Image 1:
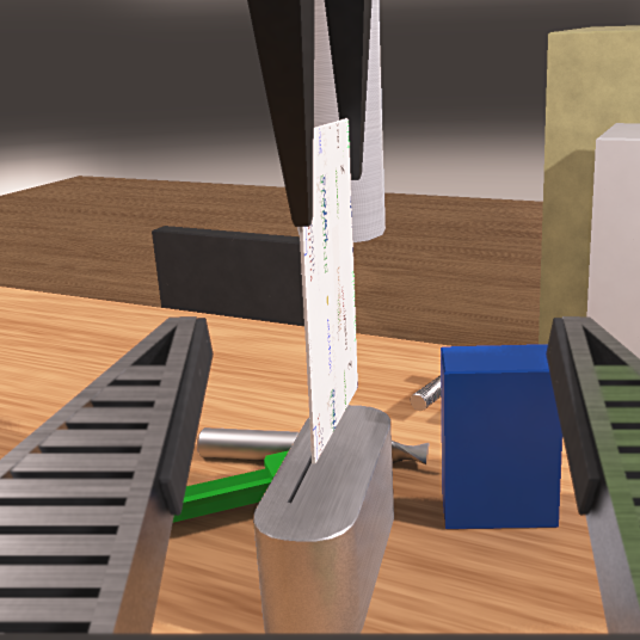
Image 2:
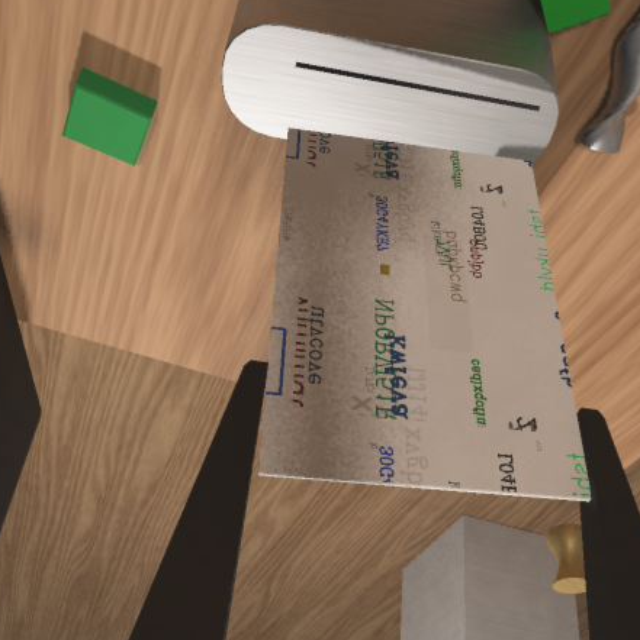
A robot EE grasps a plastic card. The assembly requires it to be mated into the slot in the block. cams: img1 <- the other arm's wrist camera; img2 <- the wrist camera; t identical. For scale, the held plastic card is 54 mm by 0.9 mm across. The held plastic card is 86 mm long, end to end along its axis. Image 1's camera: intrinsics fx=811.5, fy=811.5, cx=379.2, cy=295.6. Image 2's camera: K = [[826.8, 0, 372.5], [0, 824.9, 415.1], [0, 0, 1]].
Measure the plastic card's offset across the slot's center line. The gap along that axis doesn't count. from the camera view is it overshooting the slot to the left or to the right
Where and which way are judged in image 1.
to the right
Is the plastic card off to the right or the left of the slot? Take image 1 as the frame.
It's off to the right.
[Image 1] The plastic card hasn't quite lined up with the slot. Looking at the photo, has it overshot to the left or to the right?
It has overshot to the right.
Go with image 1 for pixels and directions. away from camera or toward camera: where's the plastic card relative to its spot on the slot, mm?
toward camera, 2.0 mm
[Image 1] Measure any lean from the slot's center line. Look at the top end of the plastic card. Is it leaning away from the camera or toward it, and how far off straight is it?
Away from the camera, 3 degrees
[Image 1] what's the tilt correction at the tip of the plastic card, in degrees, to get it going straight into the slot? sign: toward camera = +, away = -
-3°
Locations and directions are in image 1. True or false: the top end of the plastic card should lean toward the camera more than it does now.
True
